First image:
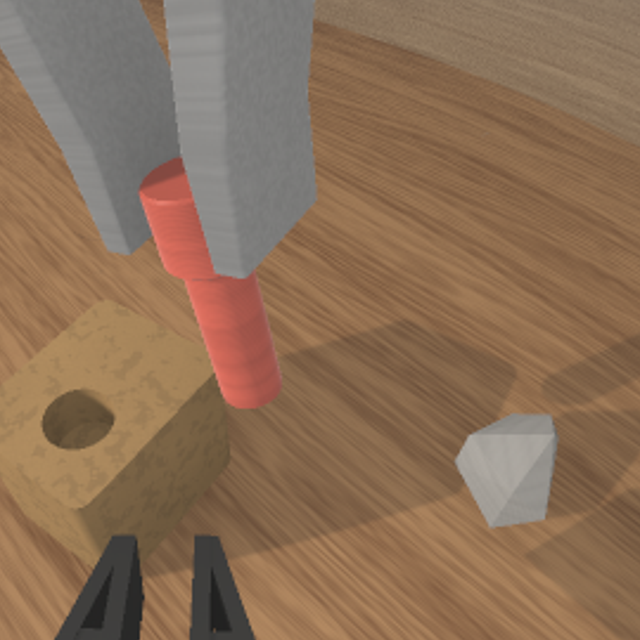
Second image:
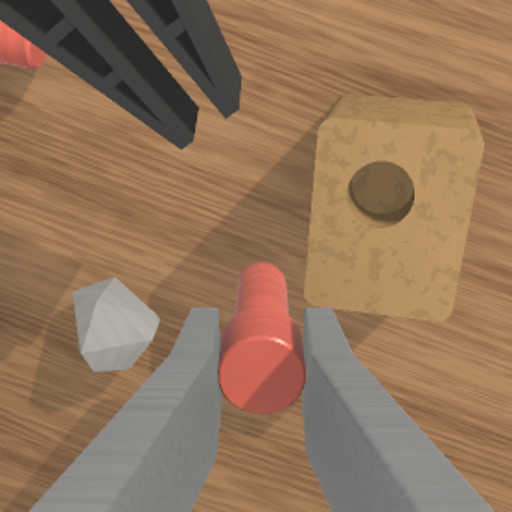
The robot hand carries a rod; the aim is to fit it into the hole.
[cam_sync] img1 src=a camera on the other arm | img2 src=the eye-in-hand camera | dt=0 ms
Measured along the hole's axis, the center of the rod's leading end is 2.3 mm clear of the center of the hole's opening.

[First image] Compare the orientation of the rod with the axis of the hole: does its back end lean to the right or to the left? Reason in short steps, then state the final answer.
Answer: Tip at (253, 389)
20 mm back along its center line: (231, 313)
If it were straight, that would be at (248, 319)
The difference has a component of 14.4 px to the left
At about 5.55 px/mm, that's 14.4 / 5.55 = 2.6 mm
Its back end leans asin(2.6 / 20) = 7° that way, so its tip points to the right
So: left

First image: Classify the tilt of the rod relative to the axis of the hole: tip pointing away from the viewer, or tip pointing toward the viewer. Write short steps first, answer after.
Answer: Tip at (253, 389)
20 mm back along its center line: (231, 313)
If it were straight, that would be at (248, 319)
The difference has a component of 11.2 px away from the viewer
At about 4.03 px/mm, that's 11.2 / 4.03 = 2.8 mm
Its back end leans asin(2.8 / 20) = 8° that way, so its tip points toward the viewer
So: toward
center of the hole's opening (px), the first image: (78, 418)
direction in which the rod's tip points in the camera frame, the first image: [0.23, 0.78, 0.59]
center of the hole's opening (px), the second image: (380, 195)
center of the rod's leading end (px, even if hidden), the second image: (261, 284)
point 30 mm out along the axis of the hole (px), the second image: (372, 234)
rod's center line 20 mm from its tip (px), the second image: (261, 317)
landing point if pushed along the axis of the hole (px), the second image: (263, 281)
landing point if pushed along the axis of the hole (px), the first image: (253, 396)
